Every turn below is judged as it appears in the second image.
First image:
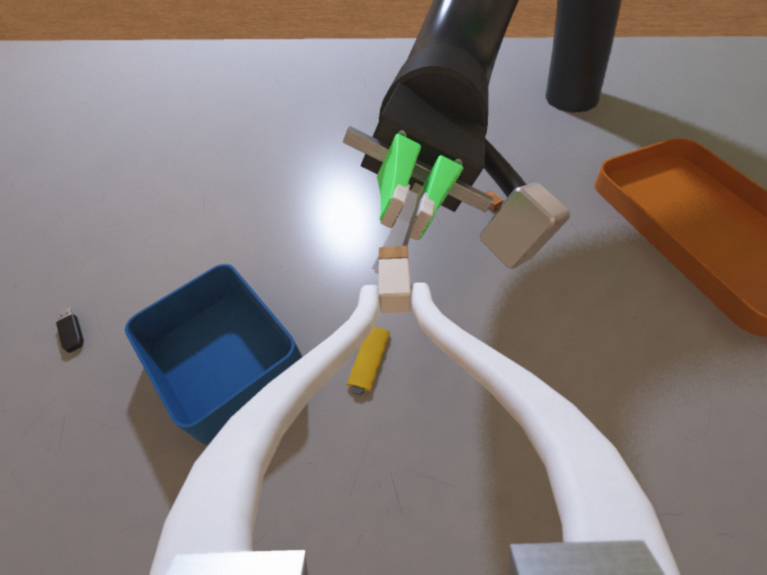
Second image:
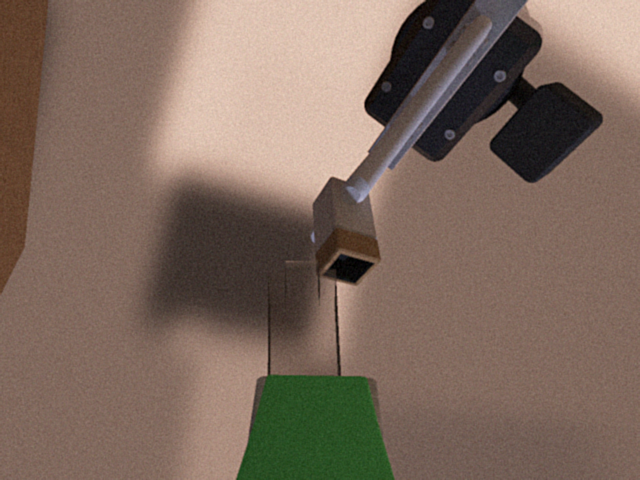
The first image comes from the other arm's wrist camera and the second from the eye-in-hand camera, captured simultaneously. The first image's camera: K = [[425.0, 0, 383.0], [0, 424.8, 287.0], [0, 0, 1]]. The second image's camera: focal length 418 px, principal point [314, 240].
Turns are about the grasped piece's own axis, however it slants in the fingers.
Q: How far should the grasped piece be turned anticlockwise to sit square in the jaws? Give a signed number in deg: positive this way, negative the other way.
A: 0
